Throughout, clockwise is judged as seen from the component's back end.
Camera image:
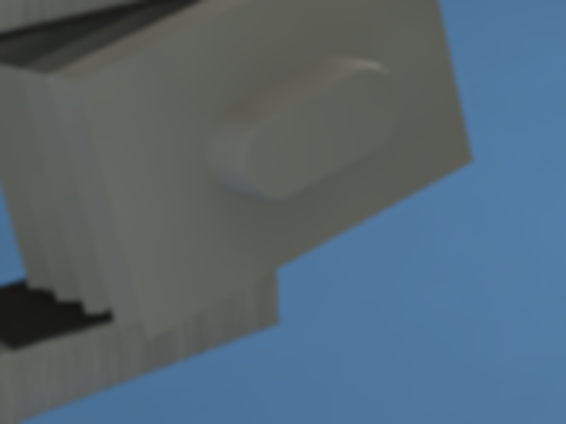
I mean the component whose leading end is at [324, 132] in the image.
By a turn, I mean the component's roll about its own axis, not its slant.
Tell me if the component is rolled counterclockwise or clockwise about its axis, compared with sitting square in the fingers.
Clockwise
